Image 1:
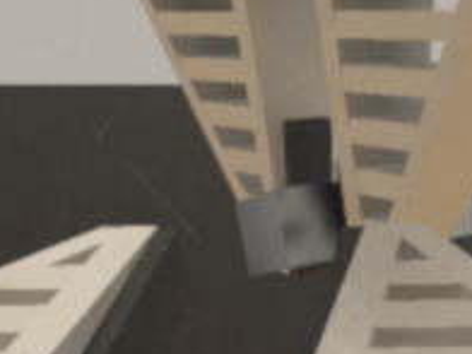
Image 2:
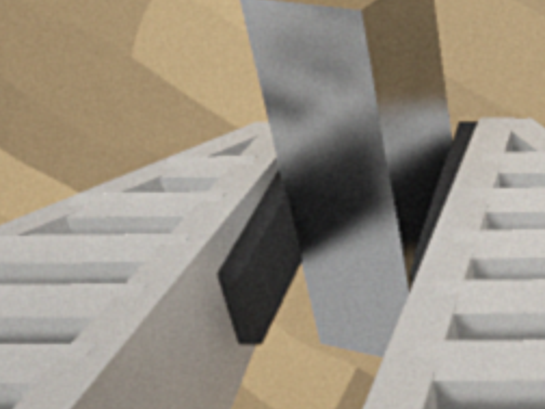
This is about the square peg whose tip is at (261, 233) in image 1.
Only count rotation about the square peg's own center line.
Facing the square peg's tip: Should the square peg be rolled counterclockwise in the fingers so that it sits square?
No
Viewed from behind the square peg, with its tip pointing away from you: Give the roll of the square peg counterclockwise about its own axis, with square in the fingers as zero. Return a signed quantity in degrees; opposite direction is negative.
-17
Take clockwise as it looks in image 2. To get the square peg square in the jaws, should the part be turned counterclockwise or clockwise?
Counterclockwise
